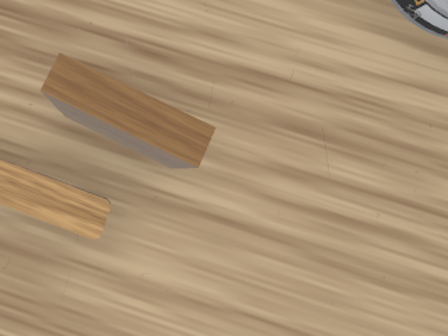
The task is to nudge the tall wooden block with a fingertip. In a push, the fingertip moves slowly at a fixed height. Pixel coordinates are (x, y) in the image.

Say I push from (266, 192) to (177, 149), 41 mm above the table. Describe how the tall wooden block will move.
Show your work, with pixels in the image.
In the image, it goes mostly left.
The center of mass is at (125, 120).
The push's line passes through the center of mass.
Pushing left, through the center of mass, slides it with almost no turn.
Answer: It slides along with almost no turn.
